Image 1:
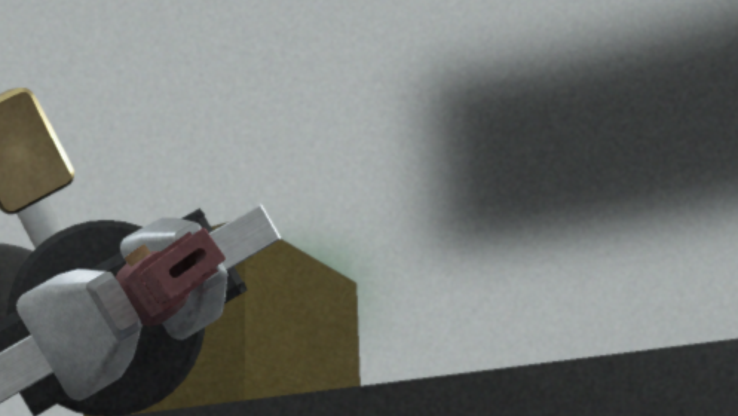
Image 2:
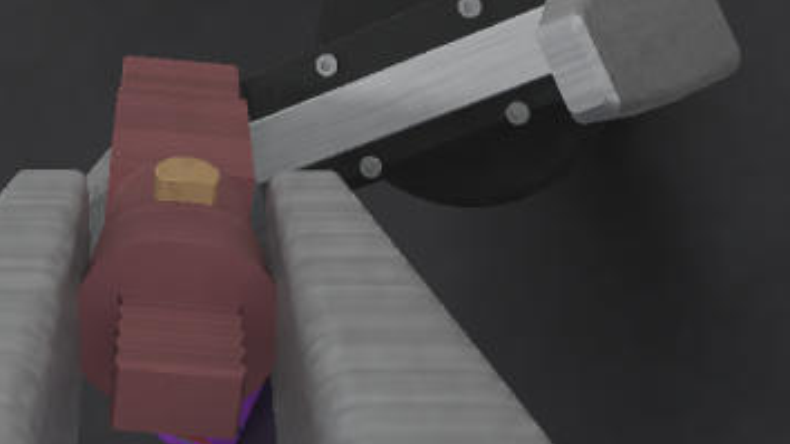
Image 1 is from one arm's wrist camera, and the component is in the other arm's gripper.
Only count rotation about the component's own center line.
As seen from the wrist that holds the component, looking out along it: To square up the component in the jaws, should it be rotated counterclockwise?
yes
